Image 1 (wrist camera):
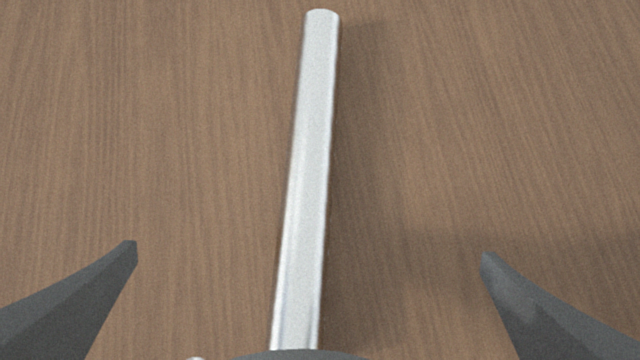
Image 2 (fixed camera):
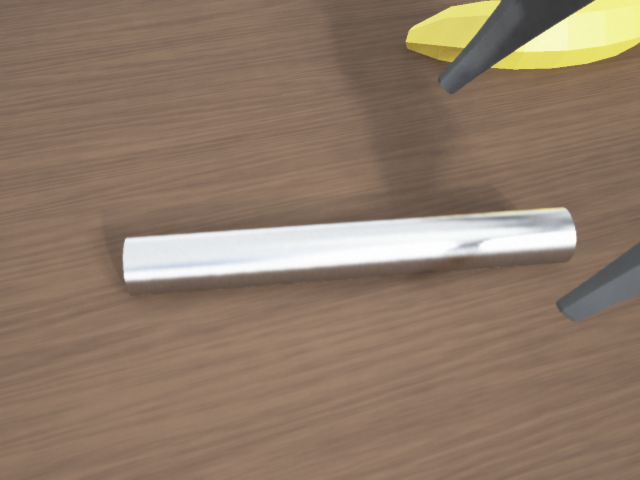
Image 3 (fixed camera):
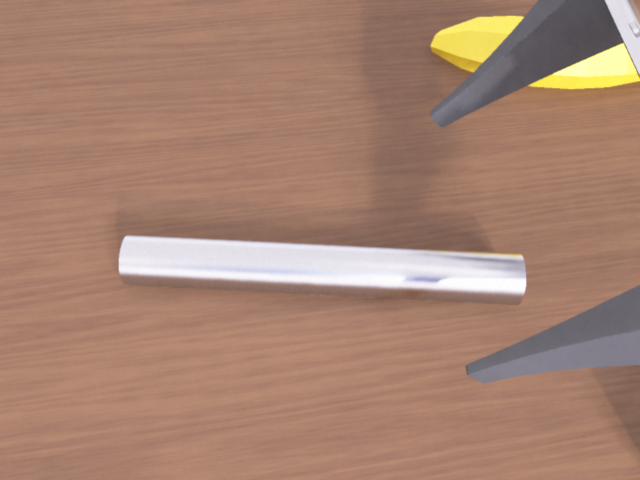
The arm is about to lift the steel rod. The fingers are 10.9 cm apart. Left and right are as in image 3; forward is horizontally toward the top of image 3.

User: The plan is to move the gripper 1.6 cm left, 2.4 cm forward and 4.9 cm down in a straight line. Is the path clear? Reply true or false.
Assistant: false
